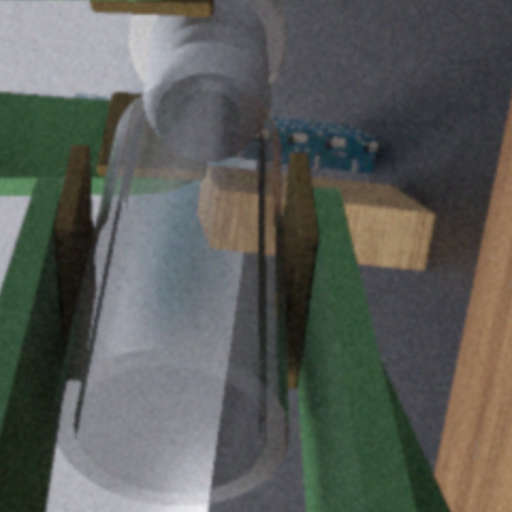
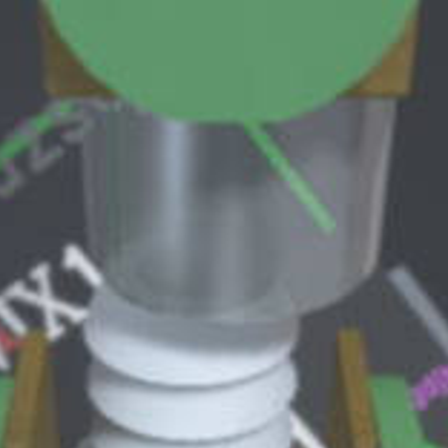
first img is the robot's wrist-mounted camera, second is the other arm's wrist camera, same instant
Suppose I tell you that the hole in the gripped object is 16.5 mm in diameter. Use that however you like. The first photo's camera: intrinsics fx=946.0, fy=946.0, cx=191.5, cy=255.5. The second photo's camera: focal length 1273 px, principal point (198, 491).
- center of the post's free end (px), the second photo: (191, 270)
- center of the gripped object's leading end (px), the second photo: (233, 244)
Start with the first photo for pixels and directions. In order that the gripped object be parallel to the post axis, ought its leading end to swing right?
no
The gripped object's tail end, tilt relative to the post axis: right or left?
left
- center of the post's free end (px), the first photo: (207, 119)
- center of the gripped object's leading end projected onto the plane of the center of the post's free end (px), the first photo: (197, 139)
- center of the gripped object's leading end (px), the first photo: (197, 151)
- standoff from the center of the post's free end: 3 mm
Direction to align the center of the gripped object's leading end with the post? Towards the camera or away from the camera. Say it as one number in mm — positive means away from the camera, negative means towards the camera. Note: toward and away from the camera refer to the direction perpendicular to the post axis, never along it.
-3
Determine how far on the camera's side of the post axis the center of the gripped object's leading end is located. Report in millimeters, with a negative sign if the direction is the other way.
-3
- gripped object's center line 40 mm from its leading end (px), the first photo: (173, 397)
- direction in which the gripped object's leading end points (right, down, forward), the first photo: [0.06, -0.63, 0.77]
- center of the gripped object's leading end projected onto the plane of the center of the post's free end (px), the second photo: (232, 277)
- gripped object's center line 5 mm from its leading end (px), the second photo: (234, 179)
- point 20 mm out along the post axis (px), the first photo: (205, 218)
